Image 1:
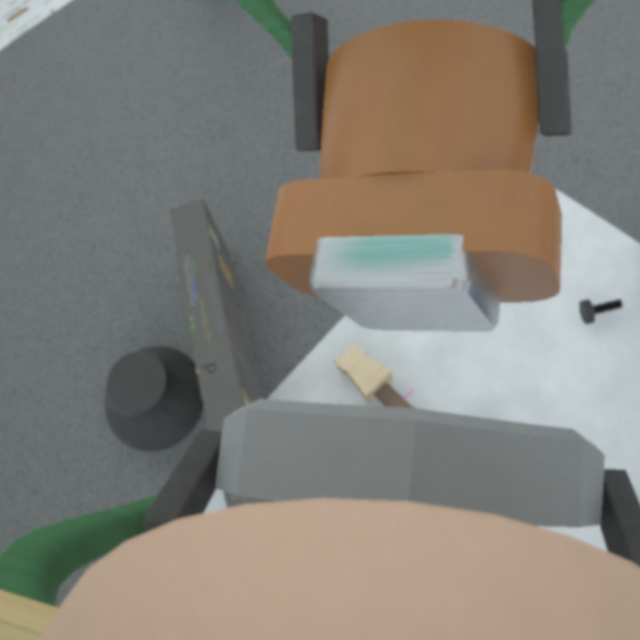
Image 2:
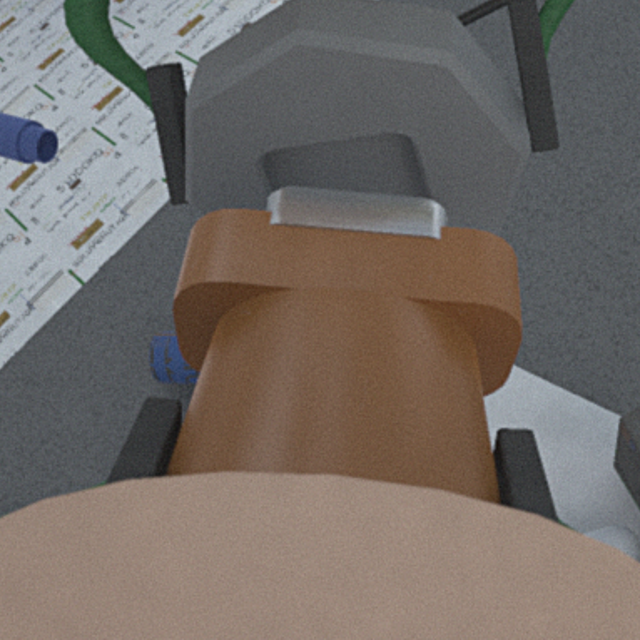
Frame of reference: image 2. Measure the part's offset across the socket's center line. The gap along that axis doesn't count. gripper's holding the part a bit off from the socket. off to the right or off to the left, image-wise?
to the right
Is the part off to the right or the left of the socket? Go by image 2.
It's off to the right.
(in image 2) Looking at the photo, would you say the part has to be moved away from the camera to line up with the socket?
Yes
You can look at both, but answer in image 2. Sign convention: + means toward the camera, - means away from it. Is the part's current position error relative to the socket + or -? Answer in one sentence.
The error is +.
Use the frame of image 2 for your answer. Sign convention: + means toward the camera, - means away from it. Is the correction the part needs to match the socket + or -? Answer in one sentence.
The correction is -.
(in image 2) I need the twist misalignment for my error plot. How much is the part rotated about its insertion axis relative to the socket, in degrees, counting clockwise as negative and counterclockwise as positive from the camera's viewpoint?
-18°
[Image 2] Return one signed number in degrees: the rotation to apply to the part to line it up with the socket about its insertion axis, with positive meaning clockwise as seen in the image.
-18
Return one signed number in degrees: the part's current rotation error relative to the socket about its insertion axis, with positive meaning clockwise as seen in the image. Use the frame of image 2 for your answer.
18
